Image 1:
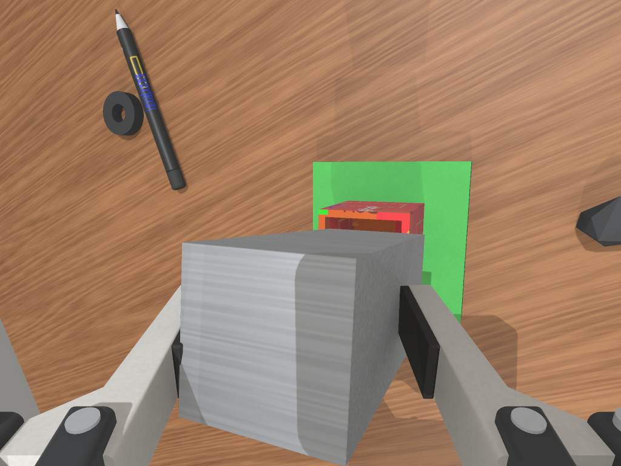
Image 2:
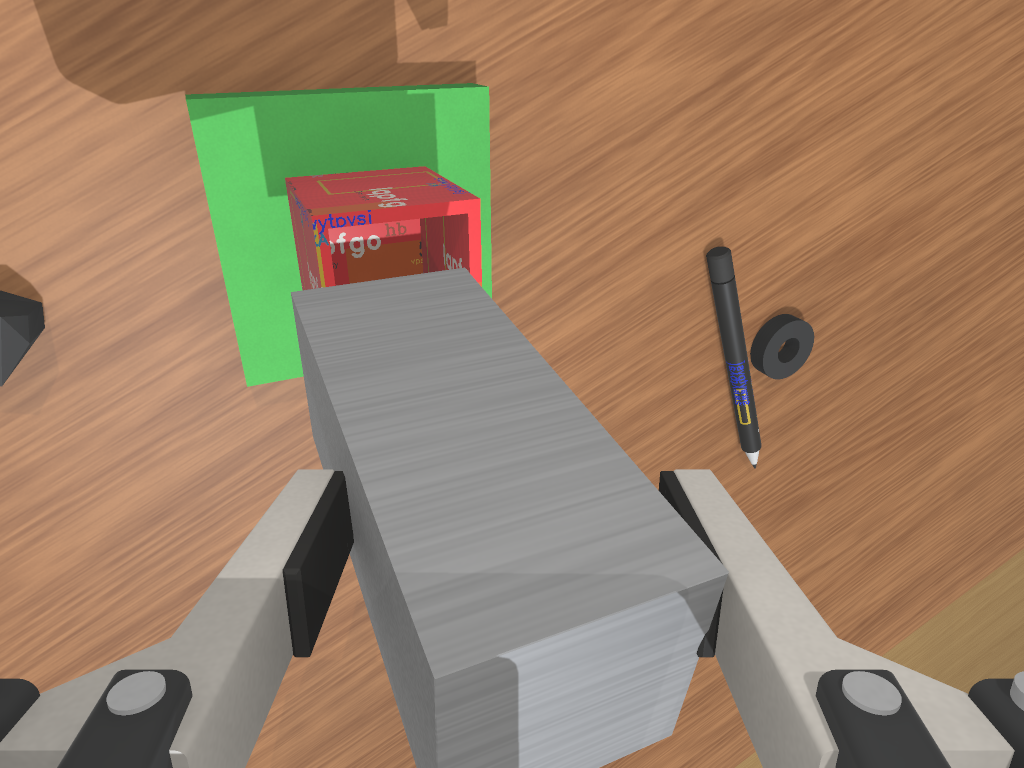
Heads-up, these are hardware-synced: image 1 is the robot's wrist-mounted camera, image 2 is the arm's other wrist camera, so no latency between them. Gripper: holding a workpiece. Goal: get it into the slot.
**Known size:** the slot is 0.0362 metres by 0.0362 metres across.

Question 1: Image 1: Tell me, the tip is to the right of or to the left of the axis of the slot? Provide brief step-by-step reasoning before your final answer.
Tip at (373, 278), slot at (361, 257)
Gap along the axis ≈ 35.2 mm
Pushed straight in, it lands at (392, 258)
Its miss has a component of 31.0 px to the right
Scale that way ≈ 2.15 px/mm
Offset = 31.0 / 2.15 = 14.4 mm
So: right
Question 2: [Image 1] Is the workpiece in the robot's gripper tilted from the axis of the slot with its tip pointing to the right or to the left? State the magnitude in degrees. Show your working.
Tip at (373, 278)
50 mm back along its center line: (326, 305)
If it were straight, that would be at (326, 327)
The difference has a component of 1.0 px to the left
At about 3.6 px/mm, that's 1.0 / 3.6 = 0.3 mm
Its tail end leans asin(0.3 / 50) = 0° that way
So: 0°
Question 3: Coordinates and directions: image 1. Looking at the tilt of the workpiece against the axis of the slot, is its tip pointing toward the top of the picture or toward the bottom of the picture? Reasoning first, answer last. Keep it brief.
Tip at (373, 278)
50 mm back along its center line: (326, 305)
If it were straight, that would be at (326, 327)
The difference has a component of 20.9 px toward the top of the picture
At about 3.59 px/mm, that's 20.9 / 3.59 = 5.8 mm
Its tail end leans asin(5.8 / 50) = 7° that way, so its tip points toward the bottom of the picture
So: down
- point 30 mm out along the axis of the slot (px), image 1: (340, 273)
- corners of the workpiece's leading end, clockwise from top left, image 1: (330, 228), (424, 234), (418, 332), (326, 318)
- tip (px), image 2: (386, 354)
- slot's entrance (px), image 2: (405, 289)
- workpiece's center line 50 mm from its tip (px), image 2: (469, 510)
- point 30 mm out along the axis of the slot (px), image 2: (442, 331)
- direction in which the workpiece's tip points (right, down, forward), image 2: [-0.40, -0.54, 0.74]
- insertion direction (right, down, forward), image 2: [-0.39, -0.44, 0.81]
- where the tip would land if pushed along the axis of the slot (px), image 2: (351, 299)
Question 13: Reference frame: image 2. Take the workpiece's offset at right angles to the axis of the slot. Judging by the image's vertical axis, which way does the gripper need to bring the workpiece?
Up
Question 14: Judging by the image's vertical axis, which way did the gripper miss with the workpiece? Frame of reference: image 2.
Down
